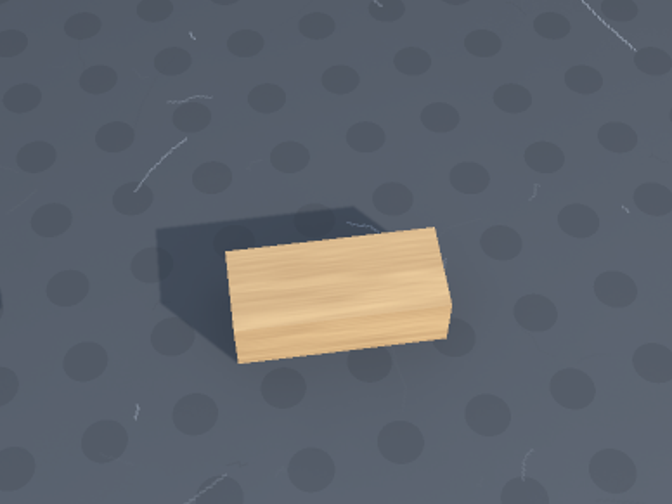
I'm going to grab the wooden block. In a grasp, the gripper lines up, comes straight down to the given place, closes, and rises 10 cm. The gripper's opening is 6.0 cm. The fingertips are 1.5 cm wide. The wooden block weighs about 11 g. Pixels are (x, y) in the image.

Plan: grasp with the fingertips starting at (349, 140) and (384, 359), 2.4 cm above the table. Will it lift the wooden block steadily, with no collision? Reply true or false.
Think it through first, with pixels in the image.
Way in: clear.
Between the pads: nothing. They close 0.8 cm short of it.
Answer: false
